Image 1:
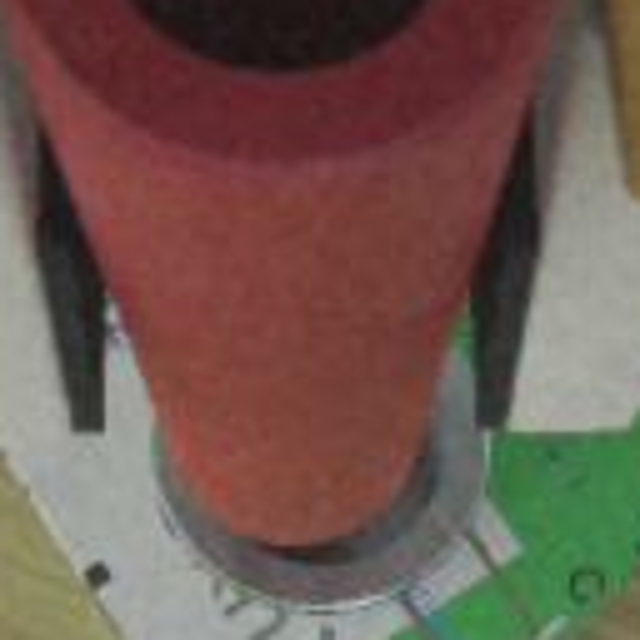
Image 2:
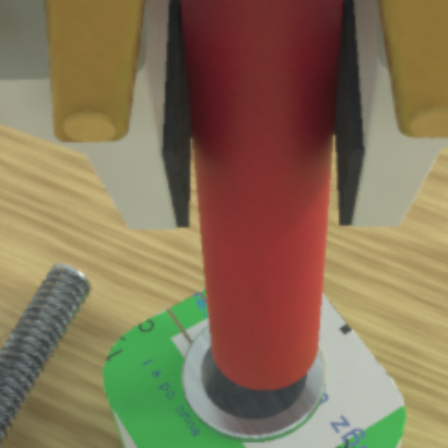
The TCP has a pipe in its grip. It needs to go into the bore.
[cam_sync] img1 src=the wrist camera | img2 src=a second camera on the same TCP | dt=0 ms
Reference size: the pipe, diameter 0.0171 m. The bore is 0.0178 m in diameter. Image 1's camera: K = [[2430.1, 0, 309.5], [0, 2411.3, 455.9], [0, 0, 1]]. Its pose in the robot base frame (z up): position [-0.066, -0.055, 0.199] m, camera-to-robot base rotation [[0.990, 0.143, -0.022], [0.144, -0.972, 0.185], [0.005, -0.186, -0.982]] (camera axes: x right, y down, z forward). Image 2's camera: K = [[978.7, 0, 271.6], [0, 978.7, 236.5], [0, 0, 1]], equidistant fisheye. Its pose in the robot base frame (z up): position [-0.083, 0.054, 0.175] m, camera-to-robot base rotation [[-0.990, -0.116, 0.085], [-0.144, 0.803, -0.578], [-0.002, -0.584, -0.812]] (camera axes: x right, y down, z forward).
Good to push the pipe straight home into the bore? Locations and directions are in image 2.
Not yet. Swing the pipe's tail end 2.4° toward the camera, pivoting on its bottom. Shift the pipe 1.9 mm left. Then guide it straight in.
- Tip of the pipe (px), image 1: (293, 419)
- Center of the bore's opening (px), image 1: (320, 442)
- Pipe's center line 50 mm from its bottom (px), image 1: (288, 249)
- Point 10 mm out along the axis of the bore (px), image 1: (321, 413)
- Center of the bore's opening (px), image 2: (253, 371)
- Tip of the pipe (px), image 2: (264, 343)
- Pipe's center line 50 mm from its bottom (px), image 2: (262, 118)
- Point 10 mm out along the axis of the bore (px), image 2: (252, 341)
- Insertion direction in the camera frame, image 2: [0.00, 0.58, 0.81]
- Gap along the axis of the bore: 9.1 mm
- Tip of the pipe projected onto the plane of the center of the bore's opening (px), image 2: (265, 370)
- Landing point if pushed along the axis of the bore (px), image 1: (293, 445)
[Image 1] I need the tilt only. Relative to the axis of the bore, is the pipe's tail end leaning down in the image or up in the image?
Down
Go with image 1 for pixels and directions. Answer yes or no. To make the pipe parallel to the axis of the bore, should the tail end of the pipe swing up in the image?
Yes
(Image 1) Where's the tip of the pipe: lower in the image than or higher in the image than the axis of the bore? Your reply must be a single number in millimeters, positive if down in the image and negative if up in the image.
0.2
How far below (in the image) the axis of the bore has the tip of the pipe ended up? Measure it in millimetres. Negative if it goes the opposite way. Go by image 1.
0.2
